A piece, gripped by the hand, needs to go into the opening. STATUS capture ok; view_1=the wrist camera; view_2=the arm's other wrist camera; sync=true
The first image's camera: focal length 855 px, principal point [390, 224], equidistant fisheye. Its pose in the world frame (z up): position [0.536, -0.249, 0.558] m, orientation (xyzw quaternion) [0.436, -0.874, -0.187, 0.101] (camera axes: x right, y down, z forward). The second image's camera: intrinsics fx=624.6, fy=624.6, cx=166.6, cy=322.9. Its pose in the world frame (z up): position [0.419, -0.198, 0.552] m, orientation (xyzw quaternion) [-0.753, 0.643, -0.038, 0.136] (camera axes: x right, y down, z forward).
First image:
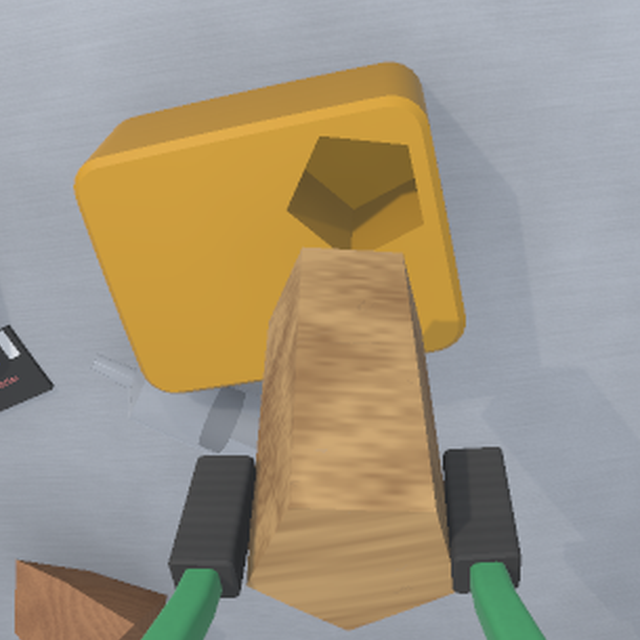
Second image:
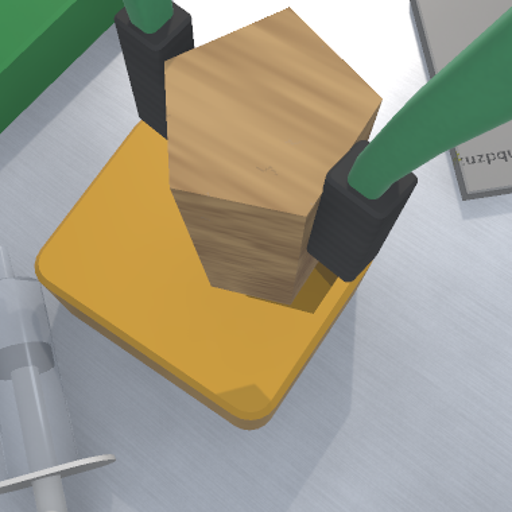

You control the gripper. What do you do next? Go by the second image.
Swing the piece's rear end 6.0 deg away from the camera, pivoting on its tip. Move the piece 7.4 mm right and 7.5 mm away from the camera. Then slide it straight in.
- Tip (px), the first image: [347, 306]
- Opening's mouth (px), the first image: [357, 196]
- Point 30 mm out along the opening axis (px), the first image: [354, 259]
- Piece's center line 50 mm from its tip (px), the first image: [353, 504]
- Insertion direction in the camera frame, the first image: [-0.01, -0.42, 0.91]
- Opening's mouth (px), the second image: [291, 261]
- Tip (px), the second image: [264, 243]
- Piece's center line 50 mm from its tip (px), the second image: [261, 151]
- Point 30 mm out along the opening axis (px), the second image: [300, 216]
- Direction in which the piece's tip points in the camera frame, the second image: [0.16, 0.16, 0.97]
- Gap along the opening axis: 29.5 mm
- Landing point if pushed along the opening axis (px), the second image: [260, 283]
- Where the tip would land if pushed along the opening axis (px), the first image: [351, 239]

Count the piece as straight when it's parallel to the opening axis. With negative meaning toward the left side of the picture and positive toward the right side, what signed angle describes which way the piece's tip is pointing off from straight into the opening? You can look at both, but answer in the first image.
-2.8°
